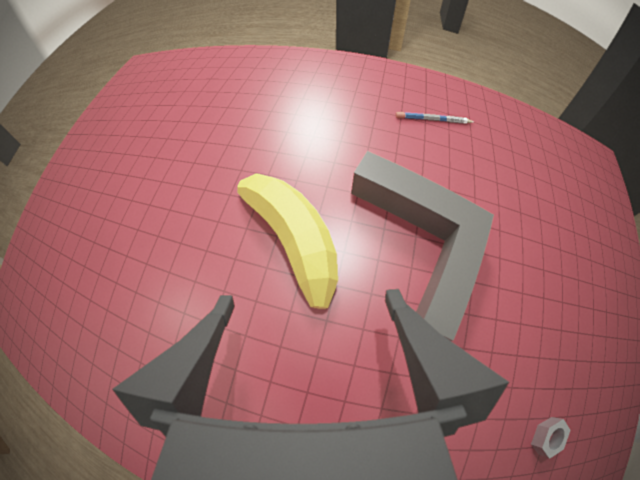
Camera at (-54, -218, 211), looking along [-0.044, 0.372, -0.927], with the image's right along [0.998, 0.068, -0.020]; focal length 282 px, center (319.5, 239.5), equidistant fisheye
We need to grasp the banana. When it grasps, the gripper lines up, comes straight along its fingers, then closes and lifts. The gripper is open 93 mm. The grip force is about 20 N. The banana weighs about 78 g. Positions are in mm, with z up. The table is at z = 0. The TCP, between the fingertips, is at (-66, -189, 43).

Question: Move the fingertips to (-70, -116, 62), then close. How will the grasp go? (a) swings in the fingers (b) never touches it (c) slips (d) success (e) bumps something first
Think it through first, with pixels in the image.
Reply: Open fingertips: (240, 183) and (382, 177)
Their height above the table: 62 mm
Way in: clear.
Between the pads: nothing. They close 41 mm to the side of it.
Answer: b

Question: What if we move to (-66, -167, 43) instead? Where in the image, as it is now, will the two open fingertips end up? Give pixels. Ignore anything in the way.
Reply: (239, 267) and (384, 261)

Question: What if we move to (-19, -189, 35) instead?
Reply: (310, 309) and (450, 299)
